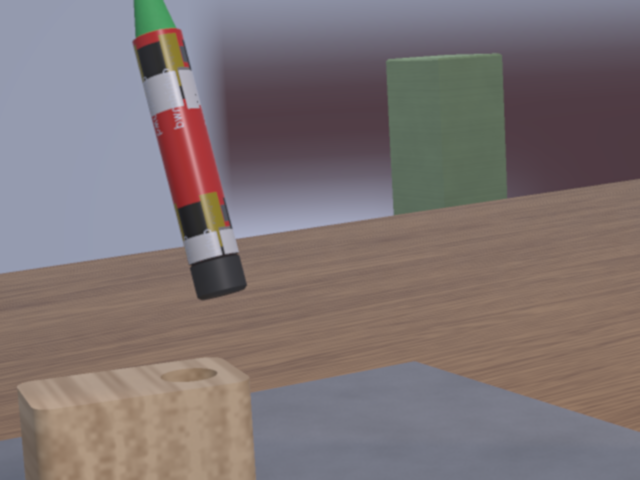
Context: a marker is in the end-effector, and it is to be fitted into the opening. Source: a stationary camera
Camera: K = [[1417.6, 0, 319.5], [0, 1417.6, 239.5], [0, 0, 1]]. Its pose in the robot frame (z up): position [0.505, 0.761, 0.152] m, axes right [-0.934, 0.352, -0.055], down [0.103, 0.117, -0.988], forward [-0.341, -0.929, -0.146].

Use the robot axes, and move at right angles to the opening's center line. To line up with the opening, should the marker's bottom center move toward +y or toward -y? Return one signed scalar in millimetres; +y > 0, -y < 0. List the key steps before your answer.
Move to the right ≈ -12.0 mm, along [-0.96, 0.26, 0.00]
Move further from the camera ≈ 10.1 mm, along [-0.26, -0.96, 0.00]
y: -12.0 × 0.26 + 10.1 × -0.96 = -12.8 mm
=> -12.8
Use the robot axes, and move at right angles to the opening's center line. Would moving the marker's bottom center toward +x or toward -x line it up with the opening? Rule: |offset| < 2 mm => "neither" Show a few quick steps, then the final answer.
Move to the right ≈ -12.0 mm, along [-0.96, 0.26, 0.00]
Move further from the camera ≈ 10.1 mm, along [-0.26, -0.96, 0.00]
x: -12.0 × -0.96 + 10.1 × -0.26 = 8.9 mm
=> +x
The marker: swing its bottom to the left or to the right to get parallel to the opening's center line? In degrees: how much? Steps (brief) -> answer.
Bottom at (223, 294)
50 mm back along its center line: (182, 136)
If it were straight, that would be at (212, 129)
The difference has a component of 29.9 px to the left
At about 3.34 px/mm, that's 29.9 / 3.34 = 9.0 mm
Its tail end leans asin(9.0 / 50) = 10° that way, so its bottom points to the right
=> Left, 10 degrees
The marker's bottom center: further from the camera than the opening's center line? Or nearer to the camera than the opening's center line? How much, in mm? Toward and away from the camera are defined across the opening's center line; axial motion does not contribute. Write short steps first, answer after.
Bottom at (223, 294), opening at (189, 375)
Gap along the axis ≈ 26.3 mm
Pushed straight in, it lands at (228, 379)
Its miss has a component of 7.7 px nearer to the camera
Scale that way ≈ 0.77 px/mm
Offset = 7.7 / 0.77 = 10.0 mm
=> Nearer, 10.0 mm
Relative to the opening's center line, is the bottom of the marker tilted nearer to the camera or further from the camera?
Nearer
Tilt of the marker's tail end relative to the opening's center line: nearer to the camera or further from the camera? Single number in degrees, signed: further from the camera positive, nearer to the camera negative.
14
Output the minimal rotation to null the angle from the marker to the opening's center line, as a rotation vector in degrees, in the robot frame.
[-16, -6, 0]
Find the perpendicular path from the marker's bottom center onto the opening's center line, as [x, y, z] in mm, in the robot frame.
[8.9, -12.9, 0.0]
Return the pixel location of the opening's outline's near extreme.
(189, 381)
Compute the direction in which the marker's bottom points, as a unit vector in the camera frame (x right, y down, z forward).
[0.25, 0.96, -0.08]
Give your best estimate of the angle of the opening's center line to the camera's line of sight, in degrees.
77 degrees
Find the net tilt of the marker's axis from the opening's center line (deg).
17 degrees
